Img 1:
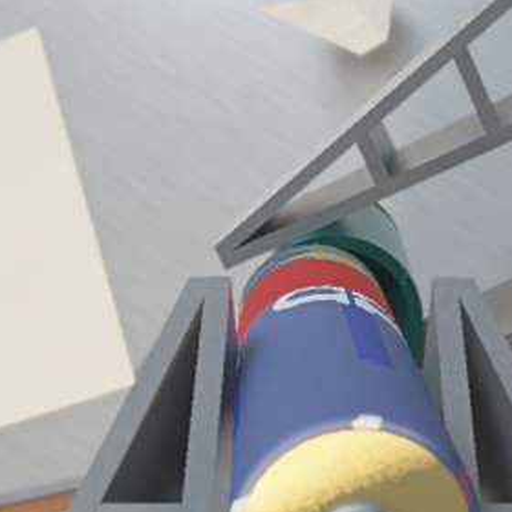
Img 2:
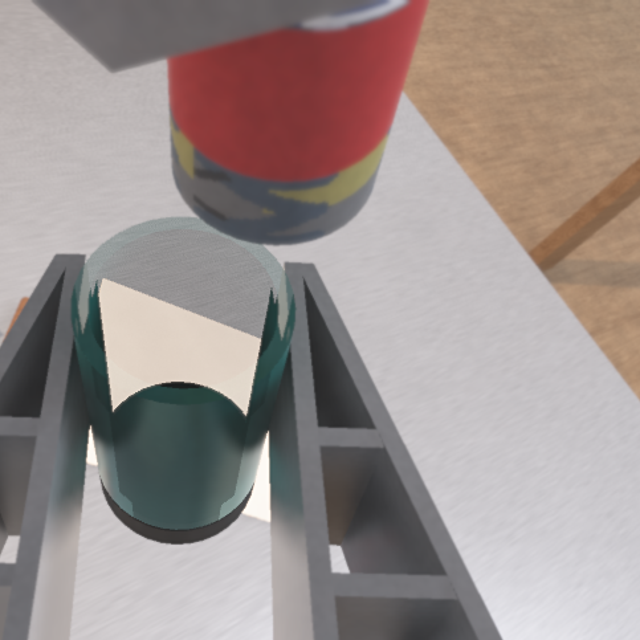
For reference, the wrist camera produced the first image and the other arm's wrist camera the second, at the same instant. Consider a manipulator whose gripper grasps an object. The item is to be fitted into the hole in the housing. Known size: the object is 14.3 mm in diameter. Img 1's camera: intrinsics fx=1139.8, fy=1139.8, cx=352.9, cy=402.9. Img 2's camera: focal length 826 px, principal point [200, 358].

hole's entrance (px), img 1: [335, 323]
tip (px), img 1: [312, 316]
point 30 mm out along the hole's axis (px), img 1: [336, 407]
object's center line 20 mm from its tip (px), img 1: [324, 378]
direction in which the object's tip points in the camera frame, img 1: [-0.08, -0.32, 0.94]
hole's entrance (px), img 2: [183, 304]
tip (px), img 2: [273, 164]
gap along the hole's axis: 18.5 mm
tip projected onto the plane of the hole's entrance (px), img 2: [249, 309]
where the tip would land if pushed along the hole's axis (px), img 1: [314, 276]
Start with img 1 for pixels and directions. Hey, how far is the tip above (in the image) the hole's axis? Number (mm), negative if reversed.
5.5
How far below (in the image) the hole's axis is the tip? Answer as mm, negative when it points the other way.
-5.5
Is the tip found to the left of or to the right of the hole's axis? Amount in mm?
2.3 mm left
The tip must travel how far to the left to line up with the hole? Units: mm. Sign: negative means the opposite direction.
-2.3
